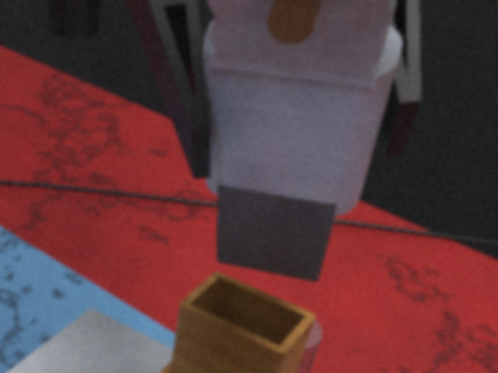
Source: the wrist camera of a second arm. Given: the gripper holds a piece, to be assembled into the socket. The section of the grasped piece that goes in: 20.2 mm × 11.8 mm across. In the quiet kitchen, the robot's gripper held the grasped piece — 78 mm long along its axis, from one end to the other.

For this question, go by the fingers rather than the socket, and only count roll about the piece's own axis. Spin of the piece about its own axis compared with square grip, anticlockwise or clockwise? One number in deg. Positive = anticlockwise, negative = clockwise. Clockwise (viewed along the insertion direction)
-21
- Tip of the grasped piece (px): [273, 250]

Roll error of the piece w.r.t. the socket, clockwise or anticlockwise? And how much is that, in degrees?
Anticlockwise, 16°

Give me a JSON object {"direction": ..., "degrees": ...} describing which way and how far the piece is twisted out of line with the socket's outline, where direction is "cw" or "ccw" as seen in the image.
{"direction": "ccw", "degrees": 16}

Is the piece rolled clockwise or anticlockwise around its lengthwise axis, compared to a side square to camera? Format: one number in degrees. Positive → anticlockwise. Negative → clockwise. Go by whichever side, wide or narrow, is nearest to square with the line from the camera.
-8
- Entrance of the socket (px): [247, 309]

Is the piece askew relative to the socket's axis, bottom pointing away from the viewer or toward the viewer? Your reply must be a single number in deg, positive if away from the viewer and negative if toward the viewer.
+22

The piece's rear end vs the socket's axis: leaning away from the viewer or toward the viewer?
Toward

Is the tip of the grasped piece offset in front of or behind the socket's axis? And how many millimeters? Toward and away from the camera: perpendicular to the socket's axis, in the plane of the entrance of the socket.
Behind, 5.6 mm

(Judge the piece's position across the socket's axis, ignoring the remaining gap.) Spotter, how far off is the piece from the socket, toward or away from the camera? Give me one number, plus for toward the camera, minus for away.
-5.6 mm
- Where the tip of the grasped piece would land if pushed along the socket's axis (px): [261, 296]
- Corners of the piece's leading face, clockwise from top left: [233, 220], [327, 237], [315, 282], [219, 263]

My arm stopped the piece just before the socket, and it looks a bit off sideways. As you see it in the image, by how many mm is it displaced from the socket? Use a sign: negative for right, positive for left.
-2.0 mm

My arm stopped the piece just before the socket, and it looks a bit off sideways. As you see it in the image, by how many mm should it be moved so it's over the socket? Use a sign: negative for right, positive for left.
+2.0 mm
